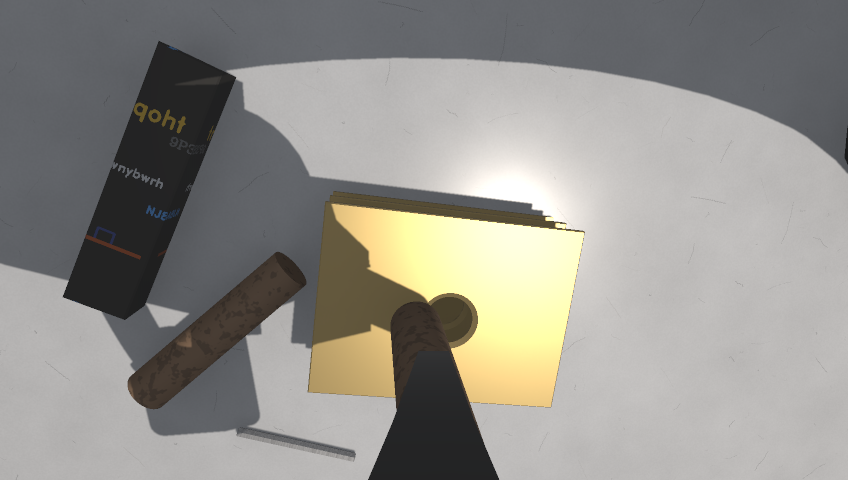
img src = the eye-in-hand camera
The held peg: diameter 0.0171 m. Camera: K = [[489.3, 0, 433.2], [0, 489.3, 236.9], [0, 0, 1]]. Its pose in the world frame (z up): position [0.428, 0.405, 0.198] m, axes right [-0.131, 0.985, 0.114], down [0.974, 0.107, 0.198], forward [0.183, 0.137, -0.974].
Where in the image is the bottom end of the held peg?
[415, 325]

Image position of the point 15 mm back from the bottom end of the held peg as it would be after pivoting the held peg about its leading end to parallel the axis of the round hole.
[419, 343]

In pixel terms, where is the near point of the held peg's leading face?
[408, 302]

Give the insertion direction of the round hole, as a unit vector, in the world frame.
[0.00, 0.00, -1.00]

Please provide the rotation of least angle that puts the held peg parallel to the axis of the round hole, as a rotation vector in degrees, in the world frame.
[0, 0, 0]

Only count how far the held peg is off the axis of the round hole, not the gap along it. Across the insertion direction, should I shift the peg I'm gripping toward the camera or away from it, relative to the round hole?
I should shift it away from the camera.

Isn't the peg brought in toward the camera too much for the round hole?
Yes

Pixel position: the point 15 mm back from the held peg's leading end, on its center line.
[419, 343]

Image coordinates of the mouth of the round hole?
[449, 321]

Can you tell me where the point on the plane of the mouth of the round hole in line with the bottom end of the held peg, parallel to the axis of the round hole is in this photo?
[413, 316]

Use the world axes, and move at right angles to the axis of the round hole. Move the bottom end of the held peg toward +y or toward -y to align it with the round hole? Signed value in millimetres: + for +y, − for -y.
12.8

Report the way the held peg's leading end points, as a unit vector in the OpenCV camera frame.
[-0.11, -0.20, 0.97]
